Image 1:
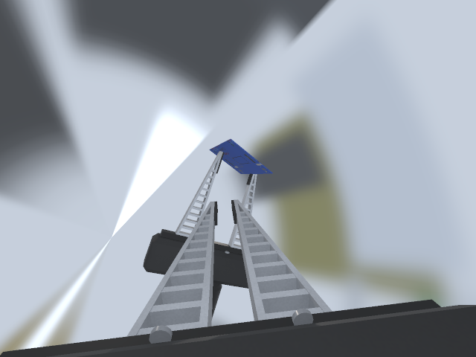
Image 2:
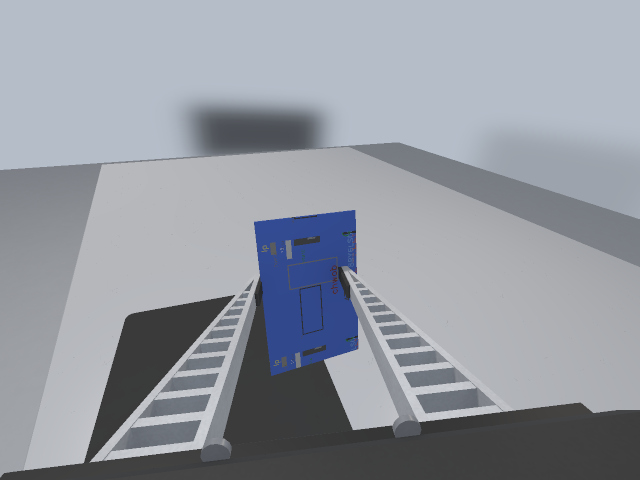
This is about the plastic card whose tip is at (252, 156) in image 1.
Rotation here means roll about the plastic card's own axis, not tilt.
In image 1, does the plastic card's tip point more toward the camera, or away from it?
toward
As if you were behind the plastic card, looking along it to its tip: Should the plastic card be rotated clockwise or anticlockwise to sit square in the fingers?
clockwise
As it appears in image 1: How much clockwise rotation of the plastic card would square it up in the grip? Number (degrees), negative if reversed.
-16.6
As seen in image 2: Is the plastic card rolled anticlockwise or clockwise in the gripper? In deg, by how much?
anticlockwise, 16.6 degrees
